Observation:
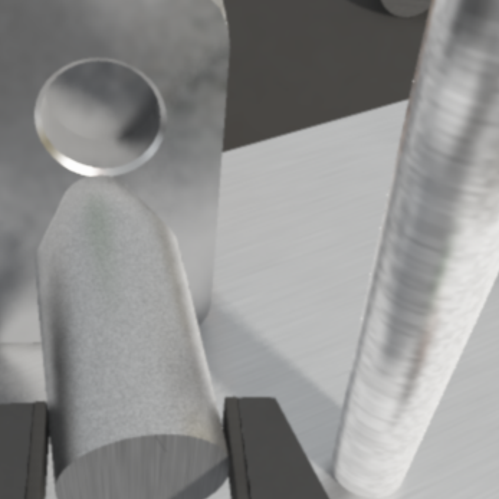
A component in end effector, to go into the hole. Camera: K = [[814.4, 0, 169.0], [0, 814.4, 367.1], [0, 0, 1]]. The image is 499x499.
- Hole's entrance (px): [101, 120]
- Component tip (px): [98, 202]
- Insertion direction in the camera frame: [-0.05, -0.74, 0.68]
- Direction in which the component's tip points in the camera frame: [-0.16, -0.80, 0.58]
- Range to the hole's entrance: 16.4 cm
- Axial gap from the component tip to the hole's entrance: 30.7 mm
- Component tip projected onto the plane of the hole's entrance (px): [100, 106]
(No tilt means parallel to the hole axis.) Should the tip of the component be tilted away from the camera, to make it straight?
Yes
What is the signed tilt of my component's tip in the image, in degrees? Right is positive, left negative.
-7°
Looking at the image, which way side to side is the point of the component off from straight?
Left
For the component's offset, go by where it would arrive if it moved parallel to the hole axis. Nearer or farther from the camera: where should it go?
farther
